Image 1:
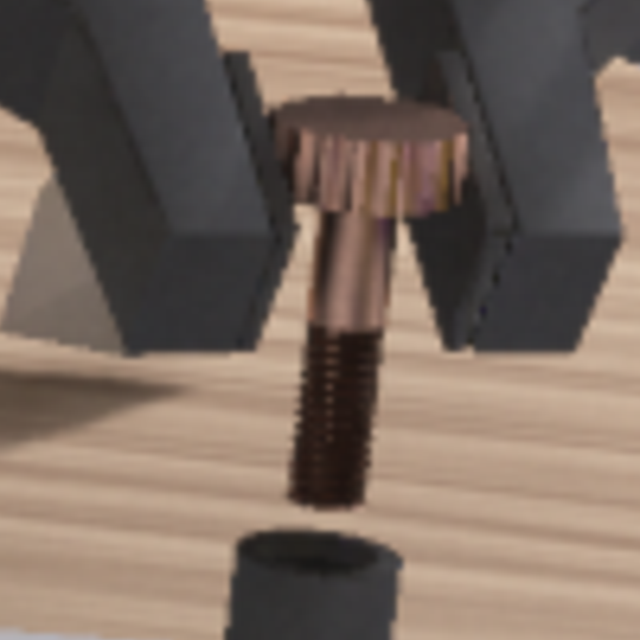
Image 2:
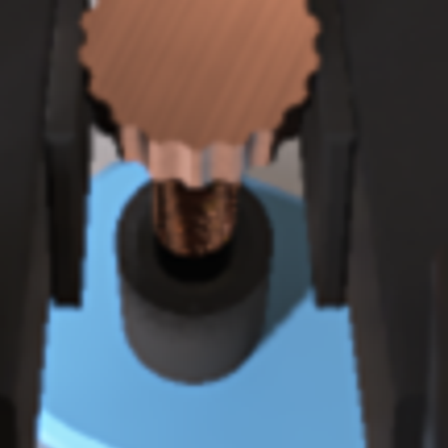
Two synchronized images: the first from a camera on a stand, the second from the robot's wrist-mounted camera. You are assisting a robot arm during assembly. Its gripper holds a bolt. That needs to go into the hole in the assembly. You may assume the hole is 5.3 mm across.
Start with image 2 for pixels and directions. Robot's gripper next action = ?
It's lined up and straight, so push it straight in.
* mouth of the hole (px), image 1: (318, 553)
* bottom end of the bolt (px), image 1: (325, 501)
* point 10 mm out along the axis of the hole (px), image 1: (337, 398)
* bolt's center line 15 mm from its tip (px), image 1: (352, 266)
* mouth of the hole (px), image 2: (194, 239)
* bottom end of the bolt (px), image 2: (194, 219)
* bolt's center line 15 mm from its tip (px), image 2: (197, 118)
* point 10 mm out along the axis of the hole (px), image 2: (194, 178)
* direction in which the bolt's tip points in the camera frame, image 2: [0.00, 0.46, 0.89]
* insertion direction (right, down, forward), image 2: [0.01, 0.46, 0.89]
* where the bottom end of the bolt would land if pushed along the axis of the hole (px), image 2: (194, 239)
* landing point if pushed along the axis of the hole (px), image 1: (318, 553)
